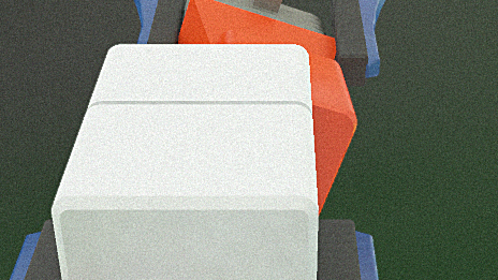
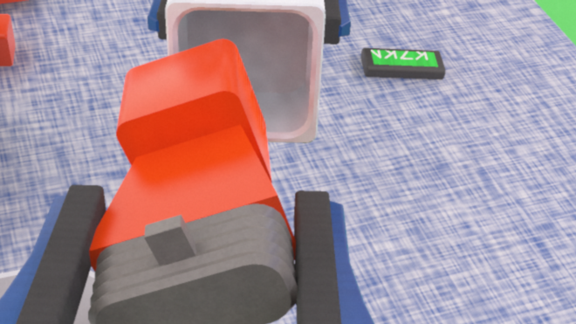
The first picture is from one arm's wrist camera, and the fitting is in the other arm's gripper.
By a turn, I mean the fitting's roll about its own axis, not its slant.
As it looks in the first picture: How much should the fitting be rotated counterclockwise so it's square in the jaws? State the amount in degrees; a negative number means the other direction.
19
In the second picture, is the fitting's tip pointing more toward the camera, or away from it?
Away
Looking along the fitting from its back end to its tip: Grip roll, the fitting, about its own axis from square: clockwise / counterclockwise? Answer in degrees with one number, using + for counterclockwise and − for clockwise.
19
